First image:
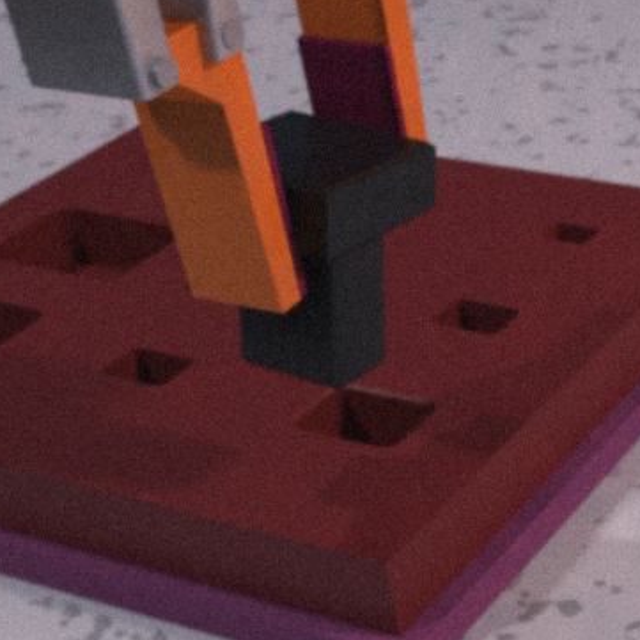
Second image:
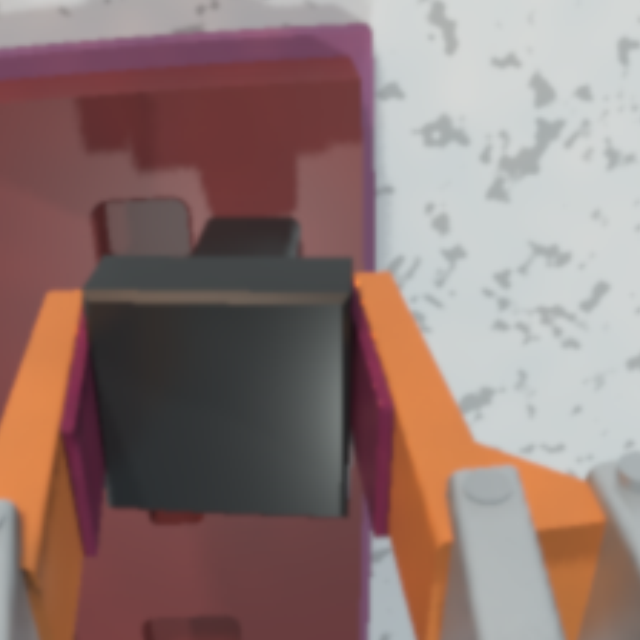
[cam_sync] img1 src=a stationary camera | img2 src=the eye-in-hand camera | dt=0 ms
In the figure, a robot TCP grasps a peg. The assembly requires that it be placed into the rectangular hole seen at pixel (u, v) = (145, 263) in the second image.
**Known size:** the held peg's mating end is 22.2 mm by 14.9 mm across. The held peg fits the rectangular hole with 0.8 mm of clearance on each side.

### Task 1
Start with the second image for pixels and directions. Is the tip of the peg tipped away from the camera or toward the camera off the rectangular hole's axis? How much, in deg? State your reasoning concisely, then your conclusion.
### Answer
Tip at (255, 282)
30 mm back along its center line: (229, 373)
If it were straight, that would be at (262, 387)
The difference has a component of 11.0 px toward the camera
At about 6.55 px/mm, that's 11.0 / 6.55 = 1.7 mm
Its back end leans asin(1.7 / 30) = 3° that way, so its tip points away from the camera
Answer: away, 3°
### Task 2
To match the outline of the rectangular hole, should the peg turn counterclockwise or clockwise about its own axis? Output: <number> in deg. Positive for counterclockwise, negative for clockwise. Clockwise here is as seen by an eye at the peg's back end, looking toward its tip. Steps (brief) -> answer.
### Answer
Across its tip, its midline runs from (213, 281) to (297, 282)
Matched to the rectangular hole, that would run from (213, 282) to (297, 281)
So it's rolled about 1° clockwise
Answer: 1
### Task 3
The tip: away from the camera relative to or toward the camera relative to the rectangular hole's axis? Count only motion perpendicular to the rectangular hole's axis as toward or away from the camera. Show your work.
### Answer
The second image: tip at (255, 282), rectangular hole at (145, 263)
The first image: tip at (313, 362), rectangular hole at (363, 414)
Let g be the gap along the axis, d the offset away from the second image's camera, and s the offset to the right in the second image
s ≈ 18.4 mm
In the second image it looks 0.3 mm out along the axis: 0.44 g + 0.89 d - 0.1 s = 0.3
In the first image it looks 10.7 mm out along the axis: 0.86 g + 0.37 d - 0.35 s = 10.7
Solving: g = 24.0 mm, d = -9.5 mm
Answer: toward
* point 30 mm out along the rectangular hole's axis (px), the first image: (339, 277)
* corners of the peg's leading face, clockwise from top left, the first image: (243, 361), (290, 336), (383, 363), (338, 390)
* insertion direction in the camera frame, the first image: [0.06, 0.86, 0.51]
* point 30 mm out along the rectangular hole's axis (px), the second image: (132, 348)
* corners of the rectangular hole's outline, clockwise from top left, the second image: (92, 205), (185, 199), (196, 317), (108, 322)
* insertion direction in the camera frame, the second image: [-0.02, -0.42, 0.91]
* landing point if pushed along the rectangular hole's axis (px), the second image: (251, 220)
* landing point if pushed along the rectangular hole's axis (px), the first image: (335, 473)
